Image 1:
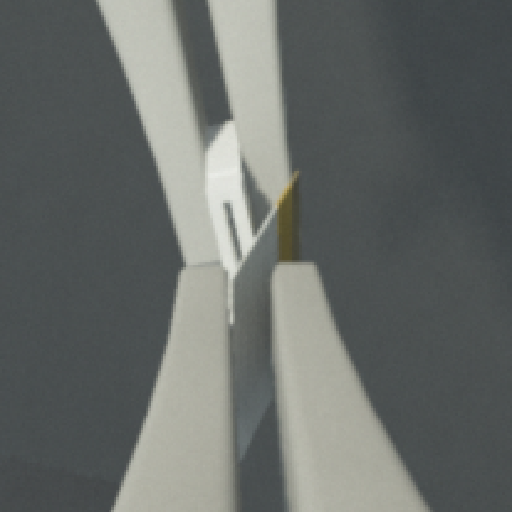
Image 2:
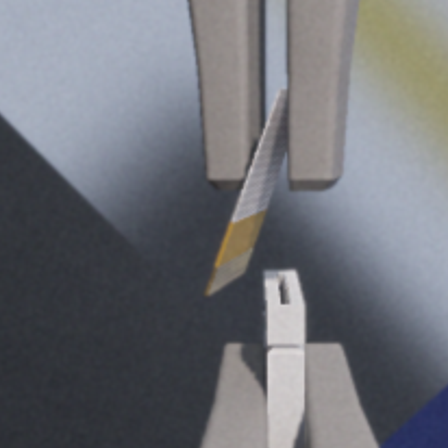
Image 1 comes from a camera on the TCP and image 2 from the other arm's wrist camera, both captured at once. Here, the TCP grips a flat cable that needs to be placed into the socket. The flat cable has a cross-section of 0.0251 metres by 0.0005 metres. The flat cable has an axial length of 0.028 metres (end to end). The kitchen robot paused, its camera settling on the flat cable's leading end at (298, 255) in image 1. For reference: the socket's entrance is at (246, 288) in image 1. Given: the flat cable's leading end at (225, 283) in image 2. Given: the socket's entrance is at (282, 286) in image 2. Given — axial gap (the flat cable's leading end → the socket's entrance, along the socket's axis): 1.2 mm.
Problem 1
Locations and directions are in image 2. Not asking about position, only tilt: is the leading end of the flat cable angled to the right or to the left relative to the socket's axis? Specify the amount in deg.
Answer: 20° left
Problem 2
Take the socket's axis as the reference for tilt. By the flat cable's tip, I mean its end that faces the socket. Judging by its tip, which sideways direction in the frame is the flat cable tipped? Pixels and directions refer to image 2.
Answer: Left
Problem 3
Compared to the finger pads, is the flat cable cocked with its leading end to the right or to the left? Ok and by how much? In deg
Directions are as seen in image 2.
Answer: 20° left
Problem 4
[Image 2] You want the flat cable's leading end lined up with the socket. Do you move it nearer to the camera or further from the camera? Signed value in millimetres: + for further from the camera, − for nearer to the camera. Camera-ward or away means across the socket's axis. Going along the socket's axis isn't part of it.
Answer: 4
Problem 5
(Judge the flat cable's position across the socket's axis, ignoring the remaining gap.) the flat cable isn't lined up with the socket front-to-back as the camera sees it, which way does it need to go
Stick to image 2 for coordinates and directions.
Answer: back, away from the camera
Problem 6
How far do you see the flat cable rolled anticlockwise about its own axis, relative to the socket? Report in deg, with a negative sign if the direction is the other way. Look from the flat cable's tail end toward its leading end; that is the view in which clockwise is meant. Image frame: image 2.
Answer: -11
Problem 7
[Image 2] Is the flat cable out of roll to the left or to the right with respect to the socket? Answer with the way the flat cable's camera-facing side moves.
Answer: left
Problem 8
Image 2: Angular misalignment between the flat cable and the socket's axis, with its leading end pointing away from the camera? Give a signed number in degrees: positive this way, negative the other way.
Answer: 2
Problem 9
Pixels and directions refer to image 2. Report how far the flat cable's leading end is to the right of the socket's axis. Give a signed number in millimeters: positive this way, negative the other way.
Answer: -8
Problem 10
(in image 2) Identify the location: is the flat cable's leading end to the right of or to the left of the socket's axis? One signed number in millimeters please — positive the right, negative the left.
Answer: -8
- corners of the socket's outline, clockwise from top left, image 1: (222, 204), (230, 202), (269, 369), (261, 371)
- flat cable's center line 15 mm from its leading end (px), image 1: (265, 316)
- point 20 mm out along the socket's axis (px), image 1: (251, 372)
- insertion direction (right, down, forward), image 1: [-0.03, -0.24, 0.97]
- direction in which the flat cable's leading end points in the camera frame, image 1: [0.31, -0.26, 0.92]
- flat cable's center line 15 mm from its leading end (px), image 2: (262, 180)
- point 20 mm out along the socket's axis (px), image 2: (282, 144)
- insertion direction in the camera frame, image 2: [0.00, 1.00, -0.03]
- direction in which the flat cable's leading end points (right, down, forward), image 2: [-0.34, 0.94, 0.01]
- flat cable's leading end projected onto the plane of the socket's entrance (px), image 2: (225, 291)
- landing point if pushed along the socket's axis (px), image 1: (298, 251)
